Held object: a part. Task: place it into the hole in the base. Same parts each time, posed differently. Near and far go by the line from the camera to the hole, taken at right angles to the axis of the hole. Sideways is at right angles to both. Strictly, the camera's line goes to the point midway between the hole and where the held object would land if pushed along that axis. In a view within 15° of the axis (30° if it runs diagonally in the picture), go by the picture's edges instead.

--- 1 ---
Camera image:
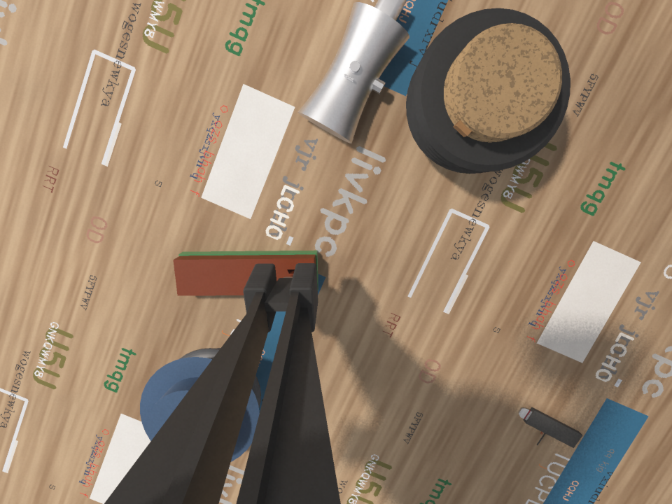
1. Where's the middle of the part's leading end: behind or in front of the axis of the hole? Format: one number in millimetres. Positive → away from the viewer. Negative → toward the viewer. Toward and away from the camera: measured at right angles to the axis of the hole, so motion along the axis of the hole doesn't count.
0.0
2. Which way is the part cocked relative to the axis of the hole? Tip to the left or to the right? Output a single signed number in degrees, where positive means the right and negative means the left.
0.0
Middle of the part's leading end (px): (290, 277)
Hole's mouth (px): (293, 271)
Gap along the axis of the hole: 9.7 mm

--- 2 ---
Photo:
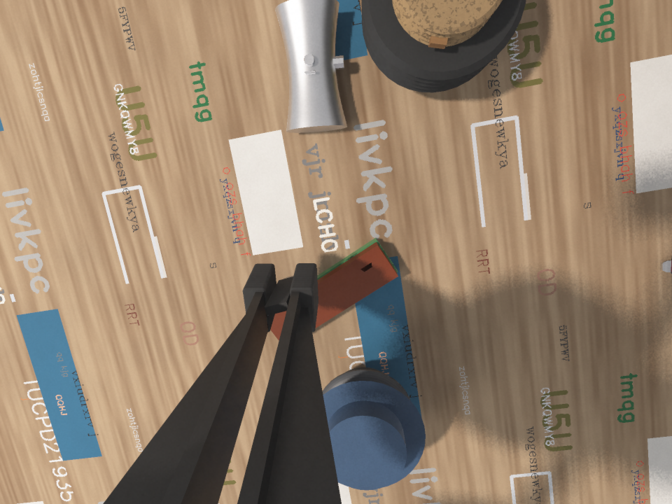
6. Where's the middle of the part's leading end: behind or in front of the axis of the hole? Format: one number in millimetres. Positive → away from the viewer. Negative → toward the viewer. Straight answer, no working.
+6.8
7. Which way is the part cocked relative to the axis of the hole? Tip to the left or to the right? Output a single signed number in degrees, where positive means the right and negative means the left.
0.0
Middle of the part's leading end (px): (290, 277)
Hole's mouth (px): (367, 267)
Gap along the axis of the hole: 9.8 mm

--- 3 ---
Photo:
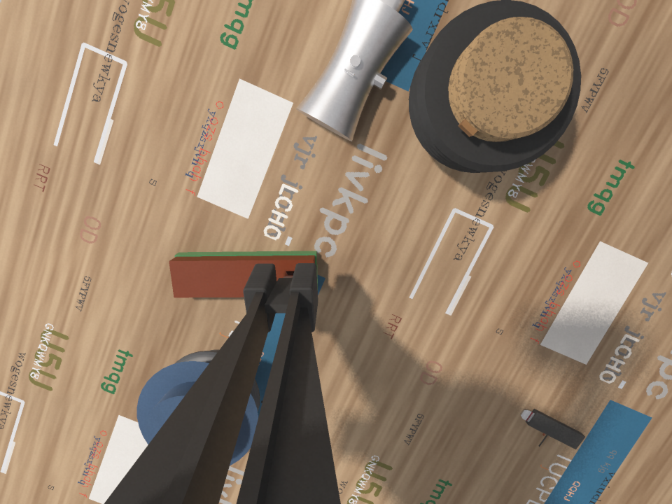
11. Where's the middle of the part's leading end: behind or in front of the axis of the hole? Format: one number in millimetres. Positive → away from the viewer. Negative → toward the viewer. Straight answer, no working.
+0.1
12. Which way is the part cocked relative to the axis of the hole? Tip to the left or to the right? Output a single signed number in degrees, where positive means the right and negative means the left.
0.0
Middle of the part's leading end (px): (290, 277)
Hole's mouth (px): (292, 273)
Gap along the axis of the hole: 5.4 mm

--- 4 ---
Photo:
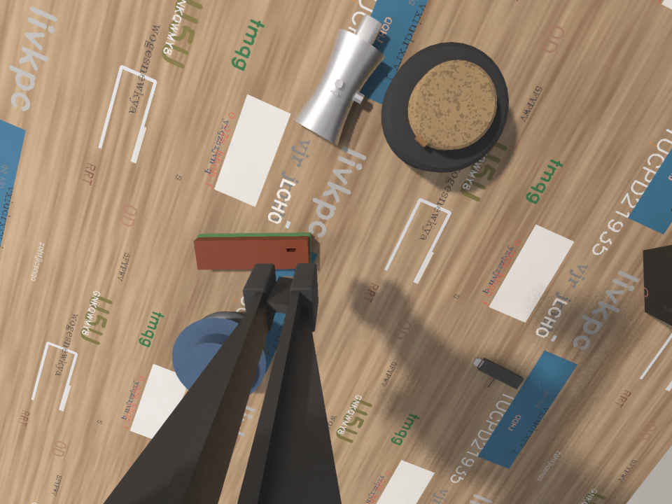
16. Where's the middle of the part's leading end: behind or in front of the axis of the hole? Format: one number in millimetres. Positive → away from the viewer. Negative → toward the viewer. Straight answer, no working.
-6.8
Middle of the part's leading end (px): (290, 277)
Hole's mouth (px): (291, 250)
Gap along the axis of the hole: 52.6 mm
